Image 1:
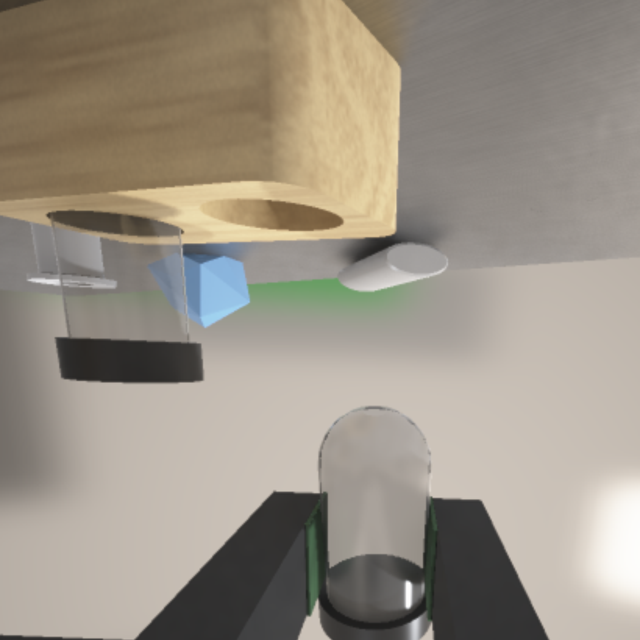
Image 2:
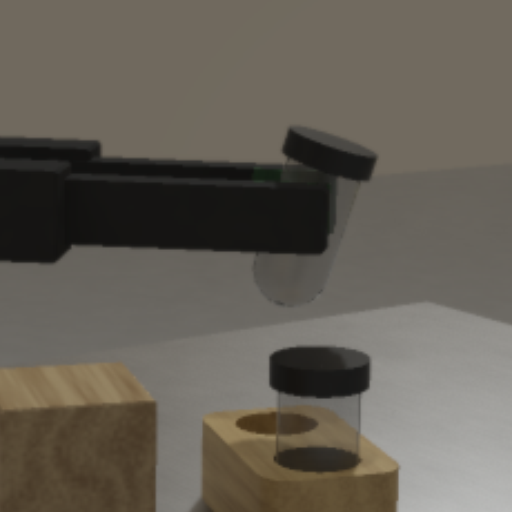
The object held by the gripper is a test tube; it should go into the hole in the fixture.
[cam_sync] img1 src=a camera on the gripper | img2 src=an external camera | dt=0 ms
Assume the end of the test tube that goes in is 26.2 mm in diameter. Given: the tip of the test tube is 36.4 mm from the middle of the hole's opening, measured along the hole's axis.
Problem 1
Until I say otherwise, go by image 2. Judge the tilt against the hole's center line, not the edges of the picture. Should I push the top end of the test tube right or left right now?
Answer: Left
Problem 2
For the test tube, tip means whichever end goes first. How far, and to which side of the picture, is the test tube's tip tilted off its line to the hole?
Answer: 17° to the left
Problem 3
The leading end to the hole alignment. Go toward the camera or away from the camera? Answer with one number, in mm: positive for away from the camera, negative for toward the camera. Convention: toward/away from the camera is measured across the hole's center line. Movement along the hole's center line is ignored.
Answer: -21
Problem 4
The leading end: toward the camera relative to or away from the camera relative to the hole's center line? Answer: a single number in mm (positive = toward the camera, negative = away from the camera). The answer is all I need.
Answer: -21
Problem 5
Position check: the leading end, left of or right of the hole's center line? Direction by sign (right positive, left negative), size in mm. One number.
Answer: 0
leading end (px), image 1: (374, 411)
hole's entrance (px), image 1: (273, 216)
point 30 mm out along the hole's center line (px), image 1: (278, 375)
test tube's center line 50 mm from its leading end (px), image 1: (376, 587)
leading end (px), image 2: (279, 304)
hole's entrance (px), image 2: (276, 423)
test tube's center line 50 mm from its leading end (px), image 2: (325, 166)
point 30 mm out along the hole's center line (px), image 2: (278, 336)
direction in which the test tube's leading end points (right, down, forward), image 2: [-0.33, 0.93, 0.18]
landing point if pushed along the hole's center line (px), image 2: (277, 406)
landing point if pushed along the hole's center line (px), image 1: (379, 219)
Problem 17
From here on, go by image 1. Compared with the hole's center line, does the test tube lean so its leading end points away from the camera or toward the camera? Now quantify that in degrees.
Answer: toward, 16°
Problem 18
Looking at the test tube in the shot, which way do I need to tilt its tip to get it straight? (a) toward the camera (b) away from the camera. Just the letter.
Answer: b
